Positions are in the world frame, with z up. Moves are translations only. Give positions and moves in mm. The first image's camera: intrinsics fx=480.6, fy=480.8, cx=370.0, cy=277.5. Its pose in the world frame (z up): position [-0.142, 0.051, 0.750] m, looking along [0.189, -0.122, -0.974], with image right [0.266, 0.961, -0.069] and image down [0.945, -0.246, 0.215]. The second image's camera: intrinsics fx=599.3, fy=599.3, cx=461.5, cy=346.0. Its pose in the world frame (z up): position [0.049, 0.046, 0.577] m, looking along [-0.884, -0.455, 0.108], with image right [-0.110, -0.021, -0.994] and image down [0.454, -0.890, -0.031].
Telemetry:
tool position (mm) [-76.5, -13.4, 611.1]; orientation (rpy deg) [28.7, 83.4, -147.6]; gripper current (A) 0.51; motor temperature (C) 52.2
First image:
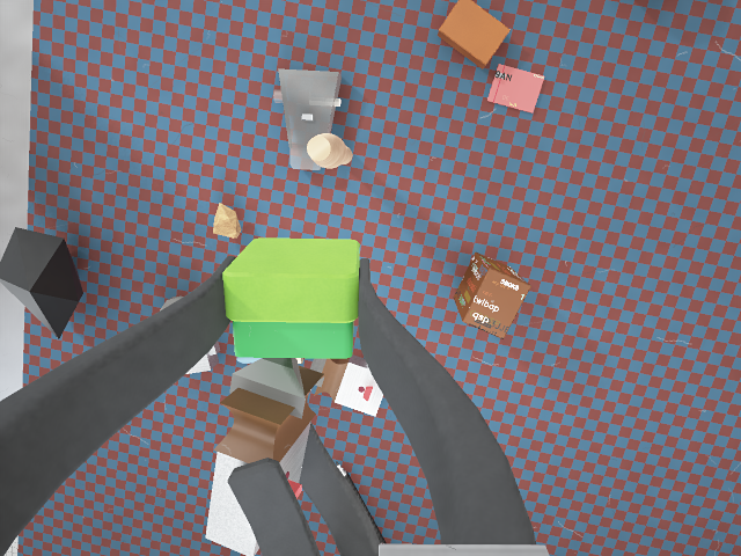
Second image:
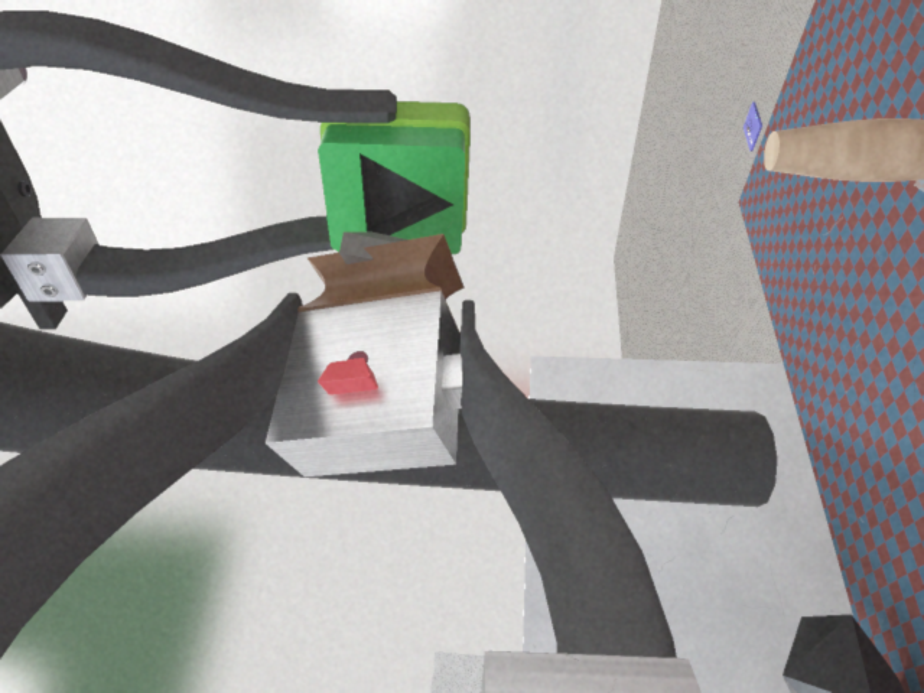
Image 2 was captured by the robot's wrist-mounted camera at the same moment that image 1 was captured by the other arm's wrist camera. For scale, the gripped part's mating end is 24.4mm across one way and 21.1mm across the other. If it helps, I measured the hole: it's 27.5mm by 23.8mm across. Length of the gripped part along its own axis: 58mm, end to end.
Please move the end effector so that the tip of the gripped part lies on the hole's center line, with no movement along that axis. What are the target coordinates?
[-74.7, -7.4, 610.4]
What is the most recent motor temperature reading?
52.2 C
